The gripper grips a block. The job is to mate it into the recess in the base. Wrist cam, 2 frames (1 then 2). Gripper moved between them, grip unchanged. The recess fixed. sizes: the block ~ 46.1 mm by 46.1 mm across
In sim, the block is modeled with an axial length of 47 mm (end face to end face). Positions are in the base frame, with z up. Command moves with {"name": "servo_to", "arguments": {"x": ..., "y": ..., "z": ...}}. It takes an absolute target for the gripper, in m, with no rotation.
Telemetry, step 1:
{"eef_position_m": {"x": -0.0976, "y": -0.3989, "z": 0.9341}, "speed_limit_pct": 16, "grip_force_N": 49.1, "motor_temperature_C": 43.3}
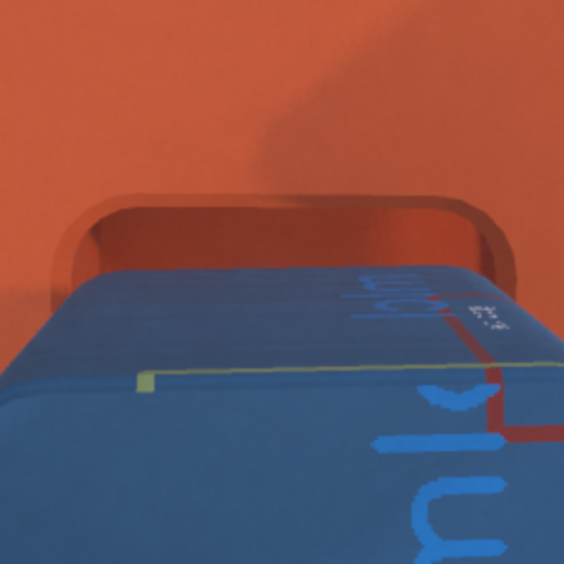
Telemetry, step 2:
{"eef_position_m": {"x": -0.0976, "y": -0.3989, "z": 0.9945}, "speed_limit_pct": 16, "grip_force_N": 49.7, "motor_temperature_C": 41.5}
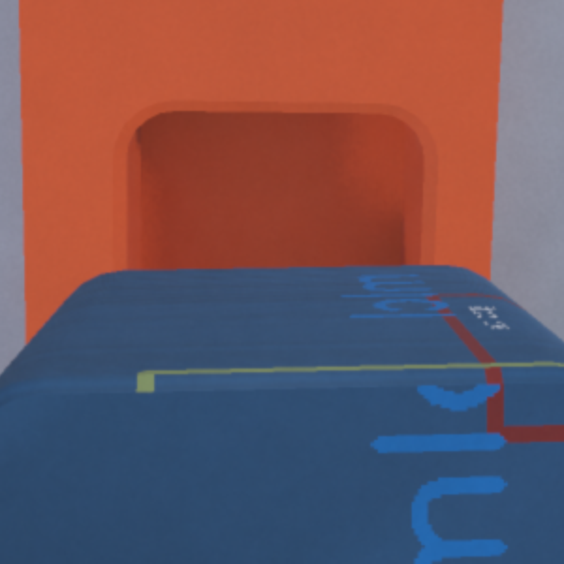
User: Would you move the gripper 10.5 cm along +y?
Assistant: {"name": "servo_to", "arguments": {"x": -0.0976, "y": -0.2939, "z": 0.9945}}
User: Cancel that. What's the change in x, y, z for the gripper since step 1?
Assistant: {"x": 0.0000, "y": 0.0000, "z": 0.0604}
